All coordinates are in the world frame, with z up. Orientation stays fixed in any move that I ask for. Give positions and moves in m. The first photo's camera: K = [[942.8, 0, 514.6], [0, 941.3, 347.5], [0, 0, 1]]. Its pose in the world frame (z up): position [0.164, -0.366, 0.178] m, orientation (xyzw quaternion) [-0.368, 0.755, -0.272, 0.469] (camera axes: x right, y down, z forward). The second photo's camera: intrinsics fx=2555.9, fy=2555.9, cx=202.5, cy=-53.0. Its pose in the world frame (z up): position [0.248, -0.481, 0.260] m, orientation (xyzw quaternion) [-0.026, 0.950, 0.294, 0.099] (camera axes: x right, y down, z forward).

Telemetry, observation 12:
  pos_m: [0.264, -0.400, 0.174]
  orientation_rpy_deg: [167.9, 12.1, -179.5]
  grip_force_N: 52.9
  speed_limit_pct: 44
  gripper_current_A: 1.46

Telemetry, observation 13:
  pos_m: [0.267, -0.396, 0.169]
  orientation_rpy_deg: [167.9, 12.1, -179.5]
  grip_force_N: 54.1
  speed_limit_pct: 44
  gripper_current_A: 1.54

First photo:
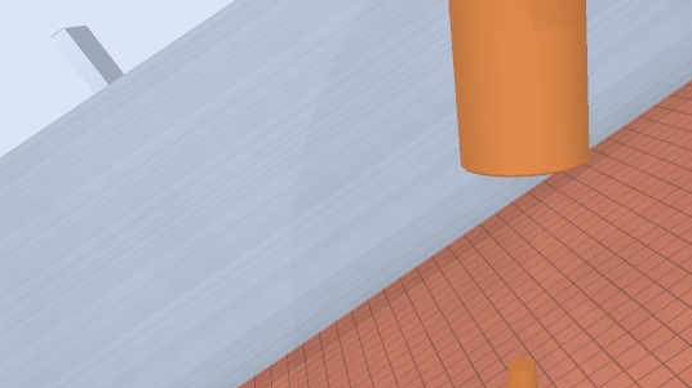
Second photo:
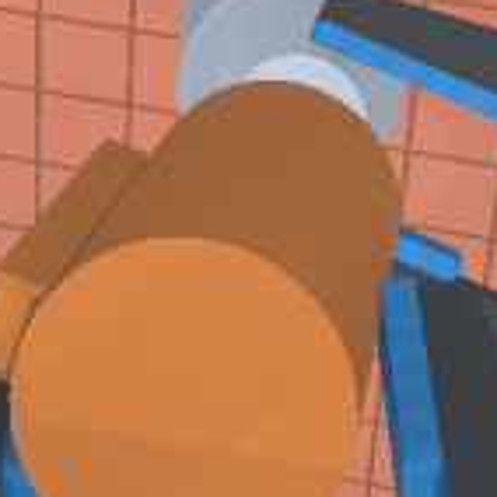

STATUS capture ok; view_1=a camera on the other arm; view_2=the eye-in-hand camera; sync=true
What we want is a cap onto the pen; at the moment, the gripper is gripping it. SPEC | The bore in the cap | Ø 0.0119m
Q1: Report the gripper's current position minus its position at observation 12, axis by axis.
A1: [0.003, 0.004, -0.005]

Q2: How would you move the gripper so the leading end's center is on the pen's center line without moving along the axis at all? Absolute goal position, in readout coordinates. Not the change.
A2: [0.264, -0.394, 0.169]

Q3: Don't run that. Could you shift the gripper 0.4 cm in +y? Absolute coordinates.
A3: [0.267, -0.392, 0.169]

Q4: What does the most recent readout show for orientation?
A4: [167.9, 12.1, -179.5]
